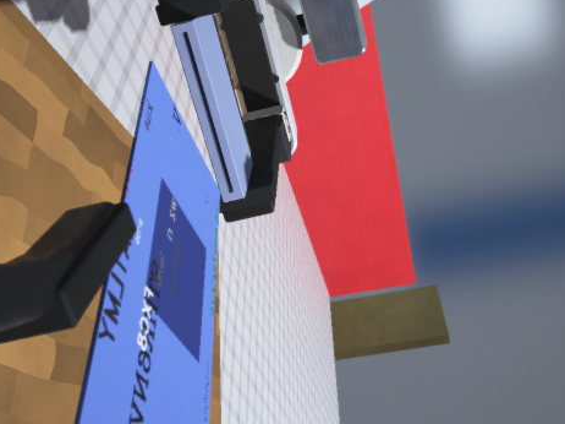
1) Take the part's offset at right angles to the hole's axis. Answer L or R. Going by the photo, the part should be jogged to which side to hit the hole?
R
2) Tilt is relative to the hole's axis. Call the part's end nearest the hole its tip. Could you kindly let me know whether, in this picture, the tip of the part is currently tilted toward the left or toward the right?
The tip is tilted toward the left.
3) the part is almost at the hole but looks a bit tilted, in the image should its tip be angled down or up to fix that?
its tip should be angled down.
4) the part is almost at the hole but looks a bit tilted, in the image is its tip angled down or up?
its tip is angled up.
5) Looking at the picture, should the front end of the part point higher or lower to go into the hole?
lower
